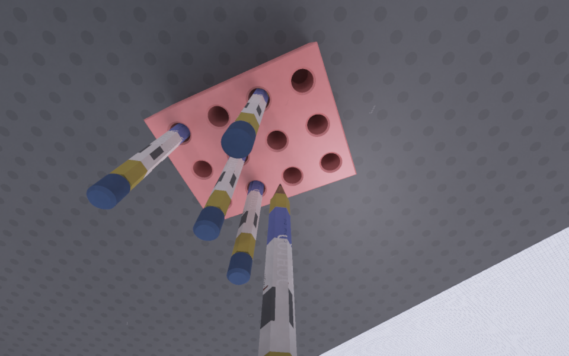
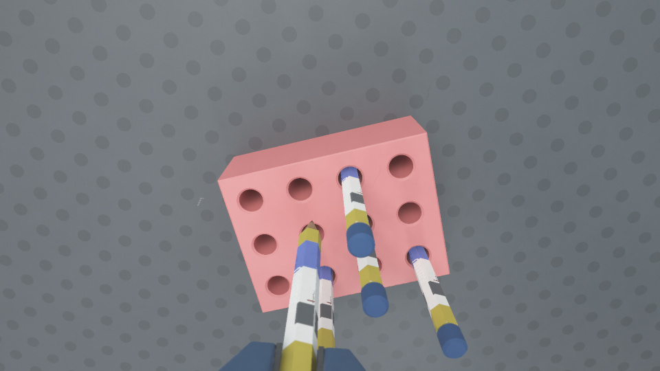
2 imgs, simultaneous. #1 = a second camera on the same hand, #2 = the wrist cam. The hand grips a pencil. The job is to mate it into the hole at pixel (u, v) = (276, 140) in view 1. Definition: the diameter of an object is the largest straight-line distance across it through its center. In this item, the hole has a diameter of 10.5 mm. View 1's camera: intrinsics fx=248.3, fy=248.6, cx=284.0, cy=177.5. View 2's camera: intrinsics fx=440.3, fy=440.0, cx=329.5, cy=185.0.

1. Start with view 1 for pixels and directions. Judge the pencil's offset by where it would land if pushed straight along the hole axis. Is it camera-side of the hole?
No.
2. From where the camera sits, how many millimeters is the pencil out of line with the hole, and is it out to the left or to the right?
2.9 mm, to the right
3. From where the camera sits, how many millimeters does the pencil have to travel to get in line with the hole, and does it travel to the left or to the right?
2.9 mm, to the left
